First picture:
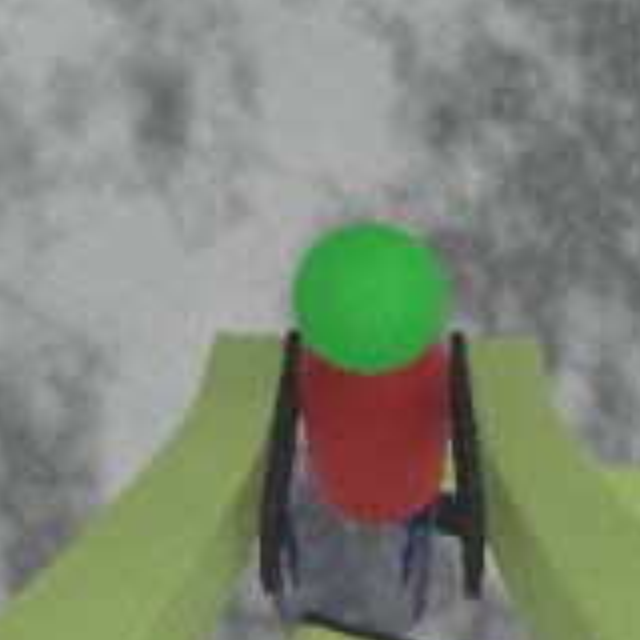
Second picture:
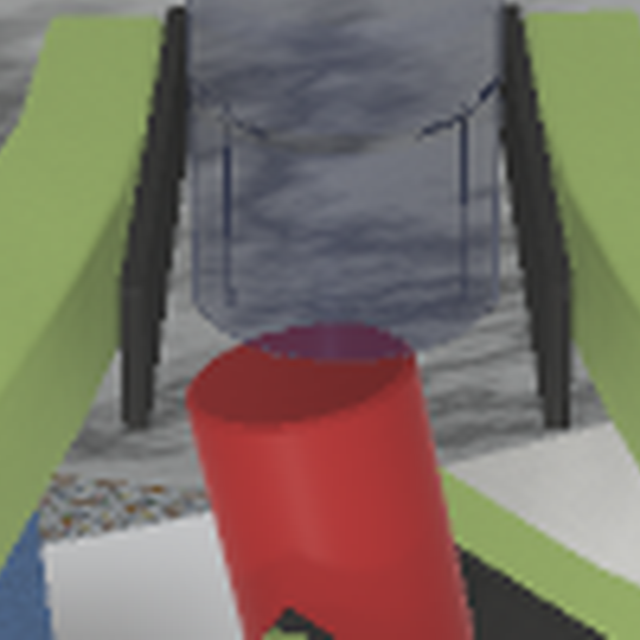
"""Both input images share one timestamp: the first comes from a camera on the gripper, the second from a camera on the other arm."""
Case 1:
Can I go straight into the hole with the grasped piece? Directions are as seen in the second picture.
No. Tilt the grasped piece's back end 10° left, pivoting on its leading end. Move the grasped piece 3.3 mm right and 2.4 mm to the far side. Then guide it straight in.
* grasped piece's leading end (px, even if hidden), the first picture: [378, 462]
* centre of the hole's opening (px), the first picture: [349, 499]
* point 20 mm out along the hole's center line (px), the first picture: [349, 409]
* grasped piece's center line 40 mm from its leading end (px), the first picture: [370, 309]
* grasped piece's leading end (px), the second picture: [298, 372]
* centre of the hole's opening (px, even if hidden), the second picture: [345, 294]
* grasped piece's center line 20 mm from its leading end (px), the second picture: [351, 604]
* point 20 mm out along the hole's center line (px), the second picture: [347, 530]
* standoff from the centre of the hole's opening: 5.0 mm
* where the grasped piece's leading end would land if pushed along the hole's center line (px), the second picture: [298, 309]
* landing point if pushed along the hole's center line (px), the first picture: [377, 484]
